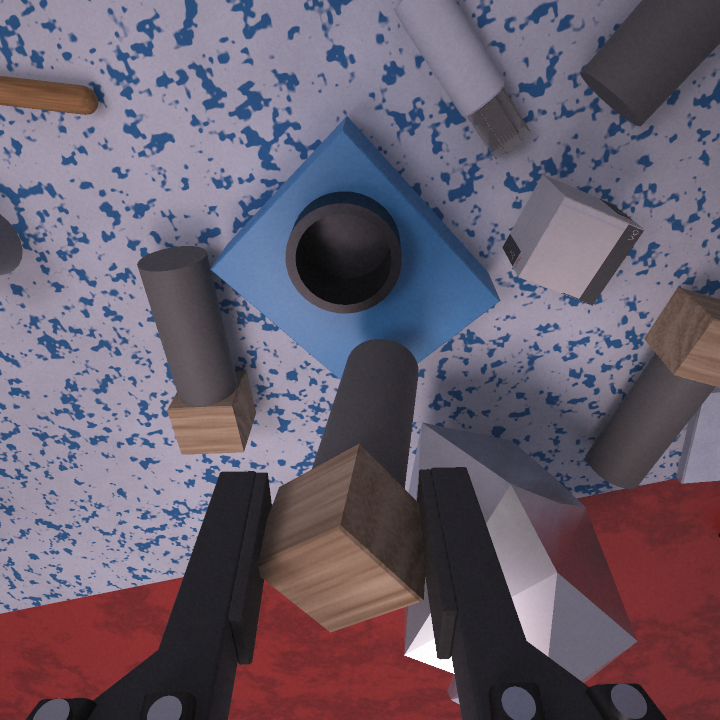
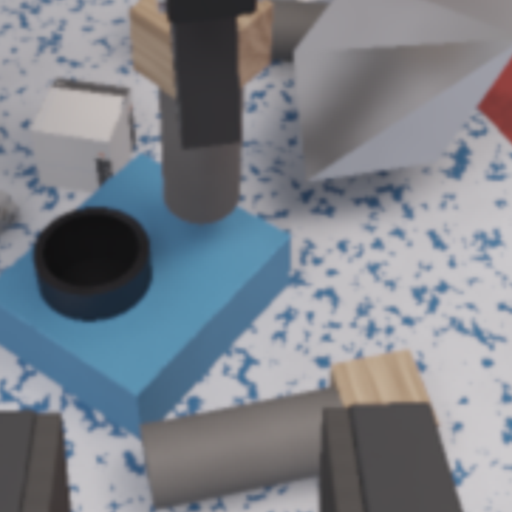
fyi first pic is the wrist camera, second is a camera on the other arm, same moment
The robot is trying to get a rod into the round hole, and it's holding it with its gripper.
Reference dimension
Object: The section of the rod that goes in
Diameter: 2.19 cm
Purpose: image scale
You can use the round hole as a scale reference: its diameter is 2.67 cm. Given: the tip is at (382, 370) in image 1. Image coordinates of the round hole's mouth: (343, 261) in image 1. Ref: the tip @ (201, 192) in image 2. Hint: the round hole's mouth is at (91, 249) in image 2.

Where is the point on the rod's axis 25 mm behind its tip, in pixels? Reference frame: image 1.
(370, 422)
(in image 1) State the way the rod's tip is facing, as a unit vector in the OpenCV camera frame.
[0.16, -0.55, 0.82]
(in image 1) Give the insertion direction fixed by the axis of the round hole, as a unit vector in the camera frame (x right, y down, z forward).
[0.03, -0.54, 0.84]
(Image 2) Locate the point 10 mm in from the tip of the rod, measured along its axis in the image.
(201, 170)
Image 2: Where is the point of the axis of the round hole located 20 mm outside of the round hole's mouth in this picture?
(83, 199)
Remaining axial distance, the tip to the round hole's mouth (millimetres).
5 mm
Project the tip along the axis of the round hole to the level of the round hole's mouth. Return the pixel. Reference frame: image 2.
(202, 205)
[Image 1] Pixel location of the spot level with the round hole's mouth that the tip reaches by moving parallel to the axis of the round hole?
(382, 360)
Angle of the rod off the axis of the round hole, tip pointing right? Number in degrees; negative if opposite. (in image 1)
+7
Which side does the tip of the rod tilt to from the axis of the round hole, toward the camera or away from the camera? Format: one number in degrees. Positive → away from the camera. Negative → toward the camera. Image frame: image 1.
-1
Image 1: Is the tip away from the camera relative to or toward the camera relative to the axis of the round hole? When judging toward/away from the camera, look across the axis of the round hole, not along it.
Away
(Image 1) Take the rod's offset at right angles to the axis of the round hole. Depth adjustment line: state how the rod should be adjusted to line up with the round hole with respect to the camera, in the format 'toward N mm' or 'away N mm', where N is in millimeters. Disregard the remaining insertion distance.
toward 32 mm
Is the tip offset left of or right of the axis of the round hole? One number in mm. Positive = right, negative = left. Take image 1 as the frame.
+13
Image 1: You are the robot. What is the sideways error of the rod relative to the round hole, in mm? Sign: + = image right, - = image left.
+13 mm
